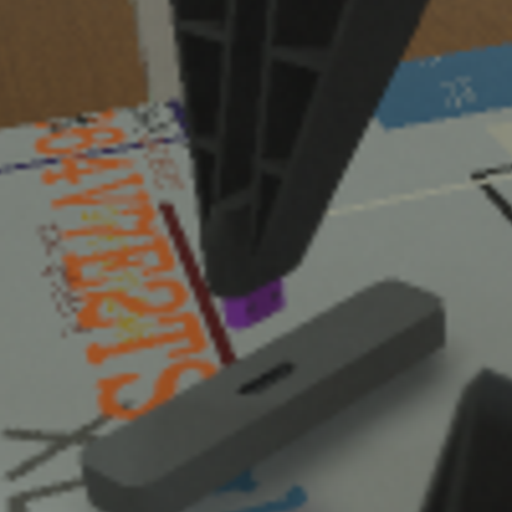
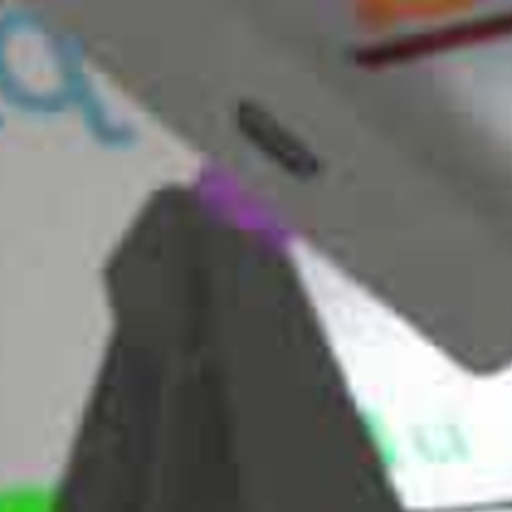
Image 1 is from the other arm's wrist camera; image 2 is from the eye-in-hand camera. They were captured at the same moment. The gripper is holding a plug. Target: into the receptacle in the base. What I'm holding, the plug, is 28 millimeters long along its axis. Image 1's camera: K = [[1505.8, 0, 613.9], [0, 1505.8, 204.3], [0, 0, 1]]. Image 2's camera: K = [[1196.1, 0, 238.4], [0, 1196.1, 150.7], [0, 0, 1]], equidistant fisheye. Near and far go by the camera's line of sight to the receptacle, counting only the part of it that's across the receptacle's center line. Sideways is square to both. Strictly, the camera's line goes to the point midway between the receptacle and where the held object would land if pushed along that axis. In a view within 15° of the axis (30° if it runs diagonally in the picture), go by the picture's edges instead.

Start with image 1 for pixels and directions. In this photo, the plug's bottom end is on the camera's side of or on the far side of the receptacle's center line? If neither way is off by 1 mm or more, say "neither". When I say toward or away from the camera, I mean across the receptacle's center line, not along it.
neither

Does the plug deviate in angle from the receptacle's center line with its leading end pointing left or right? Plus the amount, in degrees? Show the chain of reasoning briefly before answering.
Leading end at [259, 315]
20 mm back along its center line: [247, 231]
If it were straight, that would be at [247, 231]
The difference has a component of 0.1 px right
At about 5.03 px/mm, that's 0.1 / 5.03 = 0.0 mm
Its tail end leans asin(0.0 / 20) = 0° that way
=> 0°

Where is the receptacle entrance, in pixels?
[268, 378]

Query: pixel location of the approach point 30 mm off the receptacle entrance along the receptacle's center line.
[250, 256]

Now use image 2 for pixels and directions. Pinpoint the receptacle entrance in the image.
[275, 142]

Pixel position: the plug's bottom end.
[241, 206]

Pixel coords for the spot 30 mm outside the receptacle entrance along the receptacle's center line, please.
[205, 274]

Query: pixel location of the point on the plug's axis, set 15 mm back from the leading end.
[203, 278]

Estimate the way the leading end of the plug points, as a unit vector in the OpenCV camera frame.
[0.29, -0.50, 0.82]

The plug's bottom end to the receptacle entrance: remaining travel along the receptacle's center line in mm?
15.7 mm

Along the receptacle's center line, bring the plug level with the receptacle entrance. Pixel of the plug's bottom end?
[275, 142]

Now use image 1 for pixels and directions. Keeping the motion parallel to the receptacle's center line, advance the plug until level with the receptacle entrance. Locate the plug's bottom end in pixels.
[268, 378]
